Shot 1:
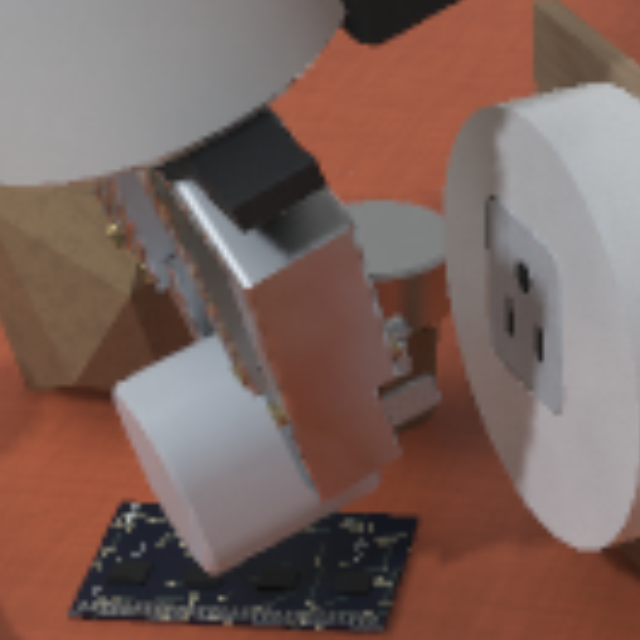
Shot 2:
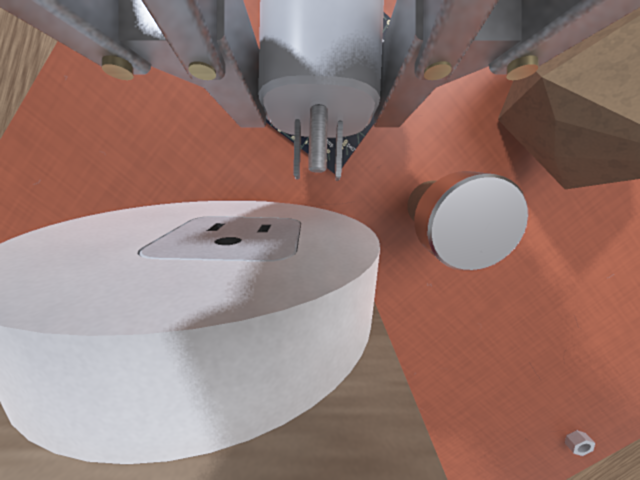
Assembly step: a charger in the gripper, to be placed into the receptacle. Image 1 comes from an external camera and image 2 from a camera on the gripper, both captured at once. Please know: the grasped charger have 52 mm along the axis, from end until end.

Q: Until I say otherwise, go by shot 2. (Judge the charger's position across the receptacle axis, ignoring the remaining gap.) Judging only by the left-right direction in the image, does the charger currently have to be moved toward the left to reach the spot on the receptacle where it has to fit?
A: Yes

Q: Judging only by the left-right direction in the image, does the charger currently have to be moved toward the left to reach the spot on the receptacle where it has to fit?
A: Yes

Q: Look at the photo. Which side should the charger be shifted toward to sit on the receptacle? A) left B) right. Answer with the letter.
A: A

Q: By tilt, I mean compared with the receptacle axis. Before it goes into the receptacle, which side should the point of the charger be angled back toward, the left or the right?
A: It should be angled back toward the right.

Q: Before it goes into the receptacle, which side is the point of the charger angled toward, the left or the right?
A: It's angled toward the left.

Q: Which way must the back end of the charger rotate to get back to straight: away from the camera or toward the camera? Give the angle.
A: Toward the camera, 15.7°

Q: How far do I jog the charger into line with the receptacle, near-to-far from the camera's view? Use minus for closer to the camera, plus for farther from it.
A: -13.0 mm
